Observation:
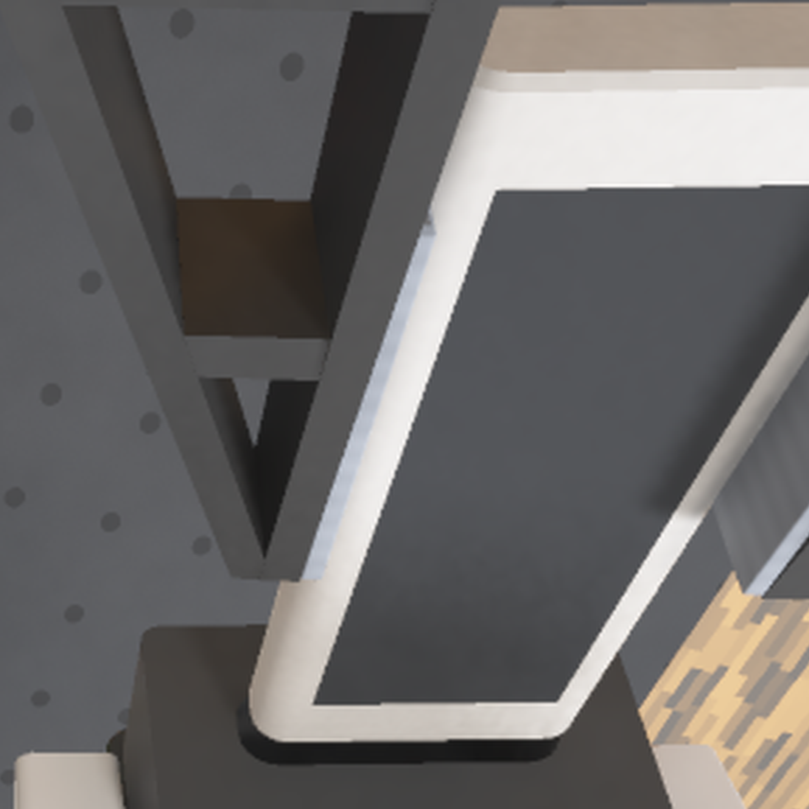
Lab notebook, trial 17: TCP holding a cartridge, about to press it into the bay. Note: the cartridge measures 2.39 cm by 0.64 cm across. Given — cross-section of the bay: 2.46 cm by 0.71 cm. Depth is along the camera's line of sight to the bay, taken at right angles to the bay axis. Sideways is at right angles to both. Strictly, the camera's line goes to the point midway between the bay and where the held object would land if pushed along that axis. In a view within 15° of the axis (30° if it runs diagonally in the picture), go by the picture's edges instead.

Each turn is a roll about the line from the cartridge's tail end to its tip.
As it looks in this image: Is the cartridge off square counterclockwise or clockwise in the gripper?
counterclockwise
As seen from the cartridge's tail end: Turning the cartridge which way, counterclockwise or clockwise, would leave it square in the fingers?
clockwise
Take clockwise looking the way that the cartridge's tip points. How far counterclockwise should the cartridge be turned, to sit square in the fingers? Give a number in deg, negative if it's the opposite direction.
-4
